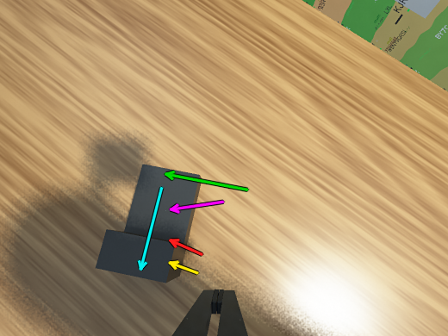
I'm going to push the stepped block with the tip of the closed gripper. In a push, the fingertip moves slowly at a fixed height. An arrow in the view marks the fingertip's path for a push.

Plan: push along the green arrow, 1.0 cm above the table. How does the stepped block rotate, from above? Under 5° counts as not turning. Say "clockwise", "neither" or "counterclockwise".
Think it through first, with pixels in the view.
The push goes from (247, 189) to (166, 174).
In the view, it goes mostly left.
The center of mass is at (154, 232).
The push's line passes above the center of mass.
Pushing left, above the center of mass, turns it counterclockwise.
Answer: counterclockwise
